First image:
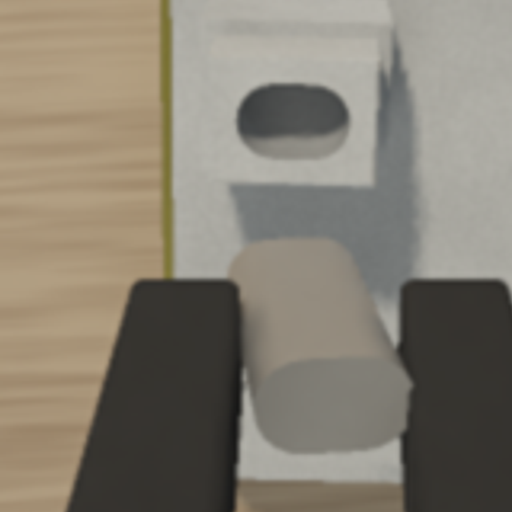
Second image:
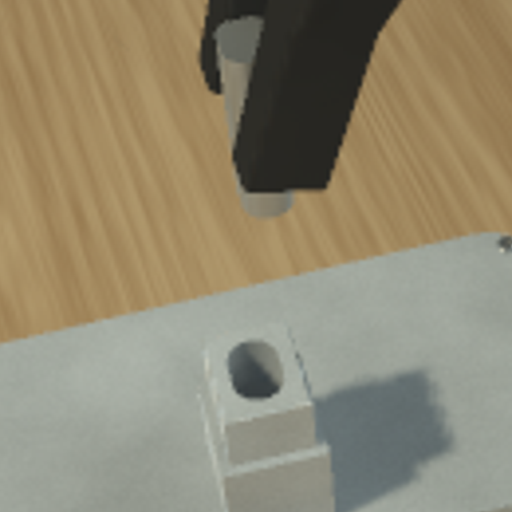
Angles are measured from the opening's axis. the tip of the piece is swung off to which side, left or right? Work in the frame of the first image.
left
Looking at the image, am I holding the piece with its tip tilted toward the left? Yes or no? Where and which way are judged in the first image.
Yes
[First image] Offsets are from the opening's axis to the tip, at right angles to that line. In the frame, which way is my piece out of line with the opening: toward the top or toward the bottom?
bottom
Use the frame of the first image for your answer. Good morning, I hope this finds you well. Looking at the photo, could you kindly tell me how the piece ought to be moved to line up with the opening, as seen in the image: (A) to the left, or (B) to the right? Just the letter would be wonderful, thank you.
A
